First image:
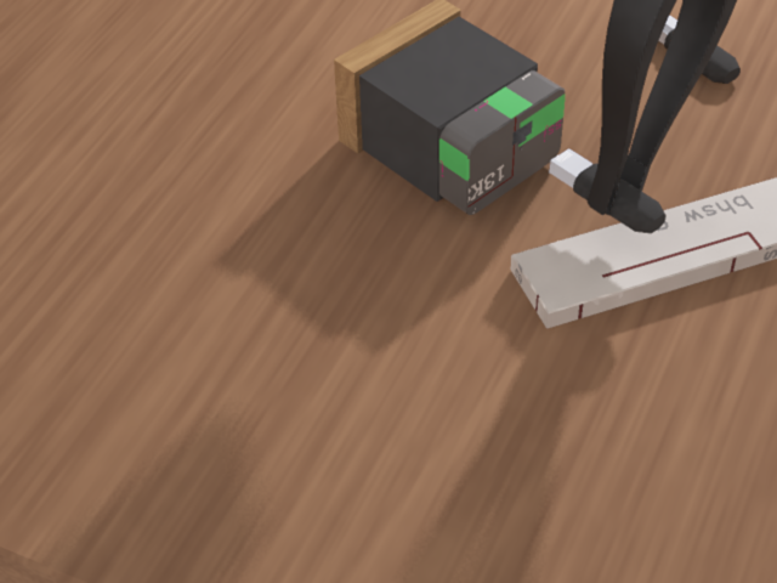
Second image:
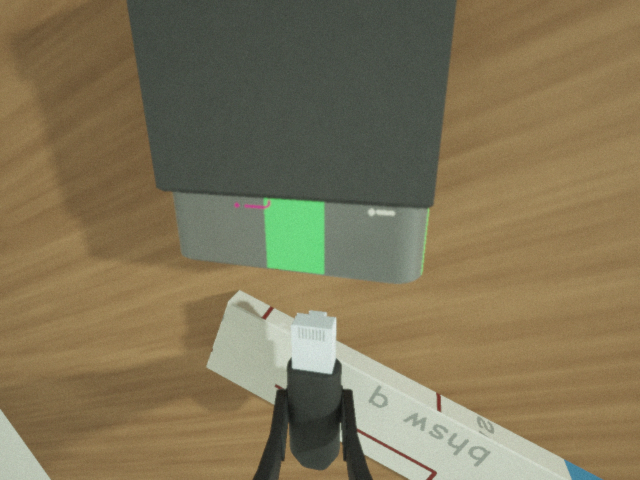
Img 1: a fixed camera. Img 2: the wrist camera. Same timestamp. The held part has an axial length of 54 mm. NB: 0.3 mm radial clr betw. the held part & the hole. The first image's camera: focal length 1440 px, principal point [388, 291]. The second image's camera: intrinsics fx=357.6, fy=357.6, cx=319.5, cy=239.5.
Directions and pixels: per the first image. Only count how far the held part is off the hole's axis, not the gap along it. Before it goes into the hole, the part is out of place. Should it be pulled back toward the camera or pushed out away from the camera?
Pulled back

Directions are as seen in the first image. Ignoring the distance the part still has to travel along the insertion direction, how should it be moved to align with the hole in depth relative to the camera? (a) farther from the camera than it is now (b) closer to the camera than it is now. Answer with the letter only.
b

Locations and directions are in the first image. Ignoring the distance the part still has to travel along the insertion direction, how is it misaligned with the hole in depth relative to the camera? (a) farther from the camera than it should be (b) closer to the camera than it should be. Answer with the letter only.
a

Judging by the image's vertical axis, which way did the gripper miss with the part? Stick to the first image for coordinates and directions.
Down

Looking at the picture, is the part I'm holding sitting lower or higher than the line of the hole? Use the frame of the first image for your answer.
lower

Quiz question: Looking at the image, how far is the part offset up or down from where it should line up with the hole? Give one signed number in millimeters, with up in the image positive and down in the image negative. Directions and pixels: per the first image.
-1.6 mm

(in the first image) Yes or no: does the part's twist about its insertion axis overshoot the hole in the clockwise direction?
Yes

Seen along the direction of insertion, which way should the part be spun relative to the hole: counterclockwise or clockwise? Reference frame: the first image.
It should be spun counterclockwise.

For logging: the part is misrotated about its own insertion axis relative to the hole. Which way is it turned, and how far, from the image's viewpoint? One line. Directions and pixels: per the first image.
clockwise 3.5 degrees
